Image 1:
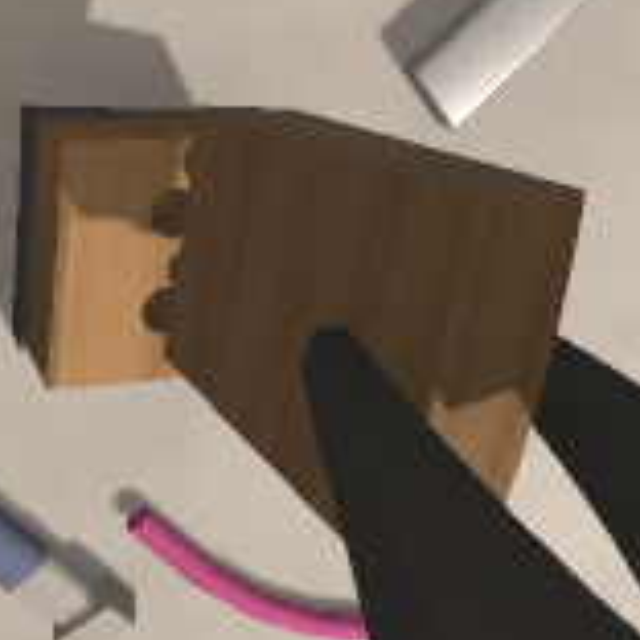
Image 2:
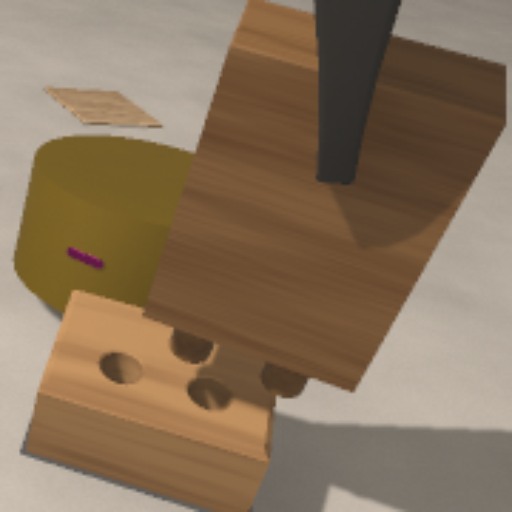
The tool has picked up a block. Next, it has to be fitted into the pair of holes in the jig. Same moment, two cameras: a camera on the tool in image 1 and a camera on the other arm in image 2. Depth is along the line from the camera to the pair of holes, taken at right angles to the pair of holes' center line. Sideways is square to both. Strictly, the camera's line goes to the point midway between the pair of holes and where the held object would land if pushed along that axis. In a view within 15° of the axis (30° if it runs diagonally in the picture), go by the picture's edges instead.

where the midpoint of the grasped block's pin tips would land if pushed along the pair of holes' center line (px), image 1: (177, 199)
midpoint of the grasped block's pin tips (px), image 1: (196, 214)
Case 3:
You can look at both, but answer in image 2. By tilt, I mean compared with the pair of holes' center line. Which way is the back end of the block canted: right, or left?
It's canted right.
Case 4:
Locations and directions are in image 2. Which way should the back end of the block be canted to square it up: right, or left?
It should be canted left.
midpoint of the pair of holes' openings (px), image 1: (171, 262)
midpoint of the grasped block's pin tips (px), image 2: (234, 366)
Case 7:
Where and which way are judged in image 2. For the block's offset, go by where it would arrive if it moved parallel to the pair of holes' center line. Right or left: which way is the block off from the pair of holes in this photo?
It's off to the right.
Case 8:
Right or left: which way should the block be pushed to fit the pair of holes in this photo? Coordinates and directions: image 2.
It should be pushed to the left.
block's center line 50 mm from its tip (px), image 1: (394, 332)
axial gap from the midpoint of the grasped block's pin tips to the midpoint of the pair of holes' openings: 8.1 mm
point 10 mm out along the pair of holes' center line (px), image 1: (193, 284)
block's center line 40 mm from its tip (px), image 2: (307, 198)
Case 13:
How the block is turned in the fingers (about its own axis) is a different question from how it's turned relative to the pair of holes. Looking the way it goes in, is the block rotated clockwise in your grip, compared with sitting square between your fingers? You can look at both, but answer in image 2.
Yes
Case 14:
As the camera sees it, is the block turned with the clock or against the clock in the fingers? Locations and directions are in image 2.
with
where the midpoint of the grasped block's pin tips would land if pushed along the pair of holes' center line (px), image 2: (223, 396)
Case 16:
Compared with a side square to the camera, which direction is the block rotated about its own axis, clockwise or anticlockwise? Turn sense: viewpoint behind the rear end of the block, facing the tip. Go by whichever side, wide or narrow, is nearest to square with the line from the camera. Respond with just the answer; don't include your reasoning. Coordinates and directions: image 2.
anticlockwise
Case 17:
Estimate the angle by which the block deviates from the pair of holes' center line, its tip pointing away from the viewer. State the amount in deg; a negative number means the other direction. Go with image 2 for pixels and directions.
2.5
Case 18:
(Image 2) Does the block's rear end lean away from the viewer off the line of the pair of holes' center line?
no
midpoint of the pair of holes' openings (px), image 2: (165, 379)
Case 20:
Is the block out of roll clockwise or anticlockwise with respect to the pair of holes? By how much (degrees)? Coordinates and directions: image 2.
clockwise, 4.4 deg
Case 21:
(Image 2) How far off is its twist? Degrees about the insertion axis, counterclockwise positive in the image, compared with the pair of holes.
-4.4
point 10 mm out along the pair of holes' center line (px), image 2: (177, 342)
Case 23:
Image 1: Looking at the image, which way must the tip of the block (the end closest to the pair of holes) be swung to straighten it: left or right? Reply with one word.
right
